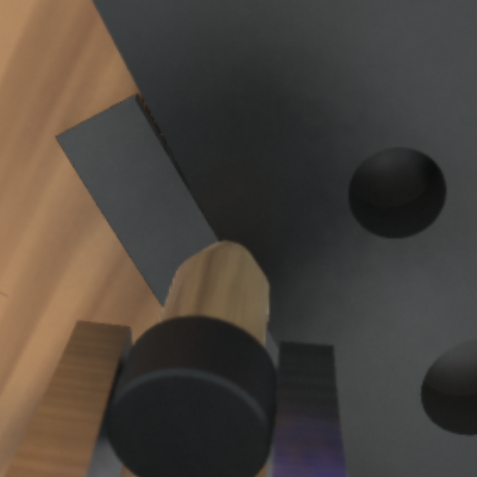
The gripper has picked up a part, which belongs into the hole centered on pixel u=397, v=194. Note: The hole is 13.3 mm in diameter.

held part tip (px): (226, 266)
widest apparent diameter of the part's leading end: 56 px
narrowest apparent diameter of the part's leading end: 49 px
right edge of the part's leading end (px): (254, 266)
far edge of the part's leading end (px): (228, 290)
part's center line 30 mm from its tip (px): (197, 395)
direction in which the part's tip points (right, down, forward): [0.09, -0.31, 0.95]
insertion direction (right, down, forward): [0.06, -0.31, 0.95]
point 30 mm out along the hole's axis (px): (428, 309)
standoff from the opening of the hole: 0.3 mm
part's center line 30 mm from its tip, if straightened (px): (205, 395)
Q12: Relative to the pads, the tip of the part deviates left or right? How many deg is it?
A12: right, 2°
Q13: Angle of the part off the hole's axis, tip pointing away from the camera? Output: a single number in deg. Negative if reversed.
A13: 0
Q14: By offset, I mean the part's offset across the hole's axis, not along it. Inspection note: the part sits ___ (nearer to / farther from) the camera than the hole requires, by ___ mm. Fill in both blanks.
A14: Farther from, 9.9 mm
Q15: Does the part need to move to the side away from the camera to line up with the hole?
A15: No
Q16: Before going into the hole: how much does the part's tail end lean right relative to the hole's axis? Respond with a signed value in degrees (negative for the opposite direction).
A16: -2
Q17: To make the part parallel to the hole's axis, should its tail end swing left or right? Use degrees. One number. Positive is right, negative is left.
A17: +2
